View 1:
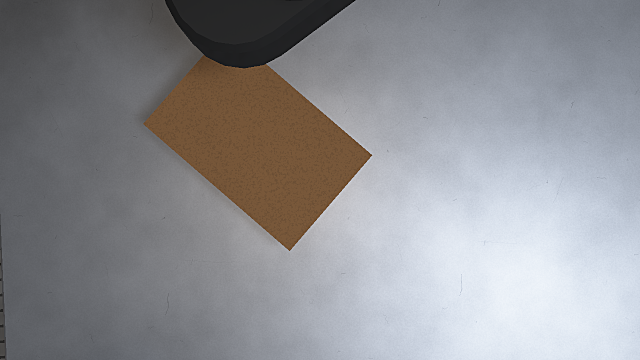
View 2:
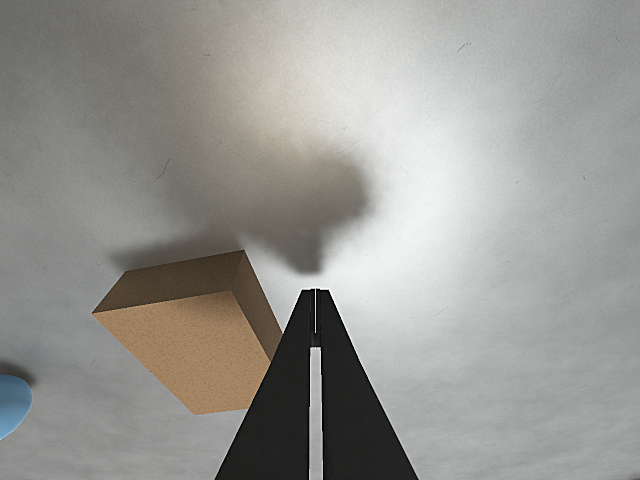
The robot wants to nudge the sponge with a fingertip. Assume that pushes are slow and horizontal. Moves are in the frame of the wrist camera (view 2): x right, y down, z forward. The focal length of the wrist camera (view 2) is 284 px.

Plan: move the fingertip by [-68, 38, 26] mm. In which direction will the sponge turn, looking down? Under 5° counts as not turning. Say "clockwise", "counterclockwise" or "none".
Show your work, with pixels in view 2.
The push goes from [315, 295] to [209, 348].
In view 2, it goes mostly left.
The center of mass is at [216, 342].
The push's line passes through the center of mass.
Pushing left, through the center of mass, slides it with almost no turn.
Answer: none
